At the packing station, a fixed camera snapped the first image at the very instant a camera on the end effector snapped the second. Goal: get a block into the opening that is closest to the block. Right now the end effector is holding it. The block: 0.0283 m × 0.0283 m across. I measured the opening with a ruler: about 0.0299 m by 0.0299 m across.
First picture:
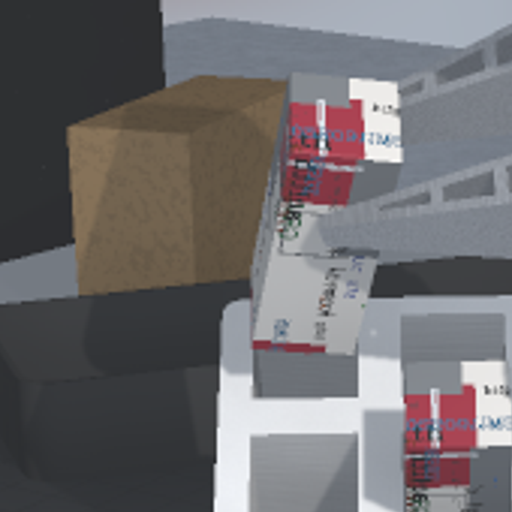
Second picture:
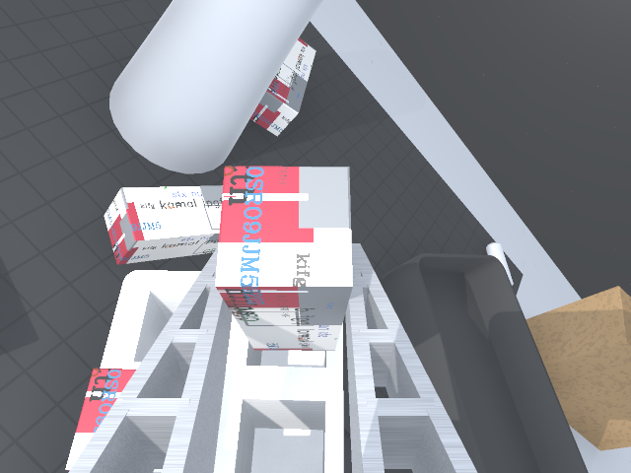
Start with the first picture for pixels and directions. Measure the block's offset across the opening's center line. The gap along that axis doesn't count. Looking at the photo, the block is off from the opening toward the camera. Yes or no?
No

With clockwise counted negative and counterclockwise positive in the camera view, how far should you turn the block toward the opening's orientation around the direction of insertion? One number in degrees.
-2°

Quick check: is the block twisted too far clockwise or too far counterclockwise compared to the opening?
counterclockwise

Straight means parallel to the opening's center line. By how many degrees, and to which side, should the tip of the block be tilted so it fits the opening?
11° to the right

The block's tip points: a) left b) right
a

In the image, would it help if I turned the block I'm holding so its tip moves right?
Yes
